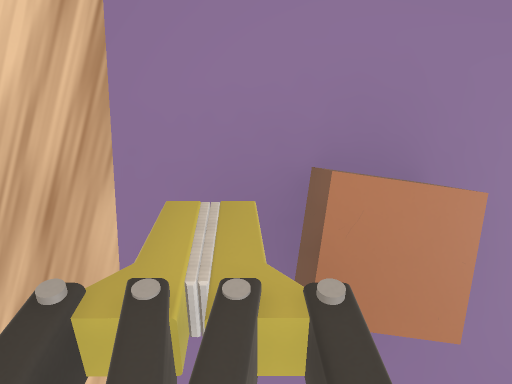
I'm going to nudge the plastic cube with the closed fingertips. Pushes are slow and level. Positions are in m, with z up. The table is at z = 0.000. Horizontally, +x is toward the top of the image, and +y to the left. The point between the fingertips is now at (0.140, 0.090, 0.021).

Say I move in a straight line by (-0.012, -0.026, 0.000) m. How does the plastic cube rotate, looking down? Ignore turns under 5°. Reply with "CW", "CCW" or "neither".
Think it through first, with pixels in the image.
The push goes from (211, 225) to (321, 276).
In the image, it goes mostly right.
The center of mass is at (376, 243). Projected to the push's height, it's at (381, 247).
The push's line passes below the center of mass.
Pushing right, below the center of mass, turns it counterclockwise.
Answer: CCW
